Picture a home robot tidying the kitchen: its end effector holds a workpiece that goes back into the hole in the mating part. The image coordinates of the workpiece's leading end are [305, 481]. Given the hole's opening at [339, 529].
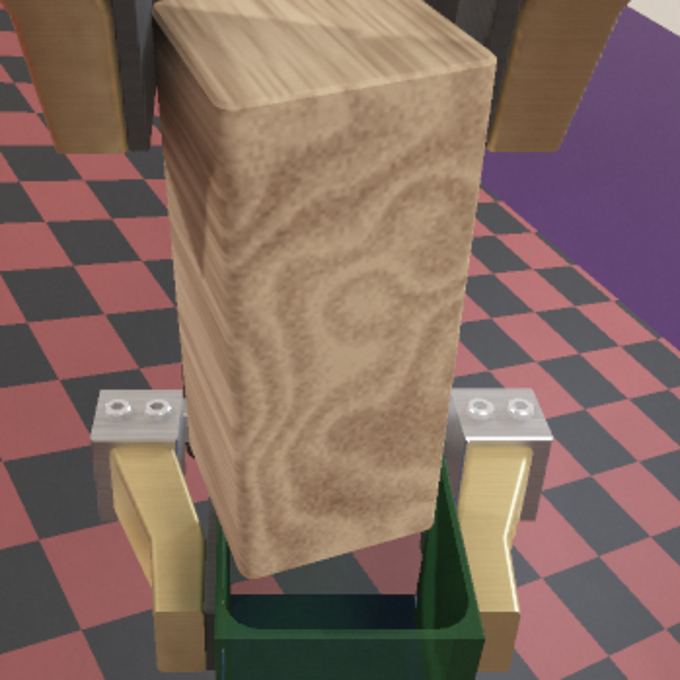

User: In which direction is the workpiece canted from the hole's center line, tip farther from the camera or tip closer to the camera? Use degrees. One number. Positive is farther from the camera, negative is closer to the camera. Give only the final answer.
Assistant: 0.3

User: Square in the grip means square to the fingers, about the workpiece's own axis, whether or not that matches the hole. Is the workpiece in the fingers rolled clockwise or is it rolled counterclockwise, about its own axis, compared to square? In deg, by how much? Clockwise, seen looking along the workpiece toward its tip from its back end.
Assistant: counterclockwise, 17.9 deg

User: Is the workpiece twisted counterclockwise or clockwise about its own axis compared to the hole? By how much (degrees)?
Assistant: counterclockwise, 17.9 deg

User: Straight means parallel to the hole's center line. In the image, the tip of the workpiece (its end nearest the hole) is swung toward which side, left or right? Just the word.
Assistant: right

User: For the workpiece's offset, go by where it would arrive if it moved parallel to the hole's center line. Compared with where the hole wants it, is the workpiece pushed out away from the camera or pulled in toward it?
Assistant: Pulled in

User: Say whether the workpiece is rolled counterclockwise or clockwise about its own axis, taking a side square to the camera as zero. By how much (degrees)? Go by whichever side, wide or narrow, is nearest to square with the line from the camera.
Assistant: counterclockwise, 21.3 deg
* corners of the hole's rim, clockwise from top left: [226, 447], [435, 447], [475, 629], [223, 629]
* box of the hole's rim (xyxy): [223, 447, 475, 629]
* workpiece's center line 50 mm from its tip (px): [309, 189]
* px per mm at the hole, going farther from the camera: 5.0
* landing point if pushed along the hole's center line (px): [303, 531]
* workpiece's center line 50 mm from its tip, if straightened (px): [321, 188]
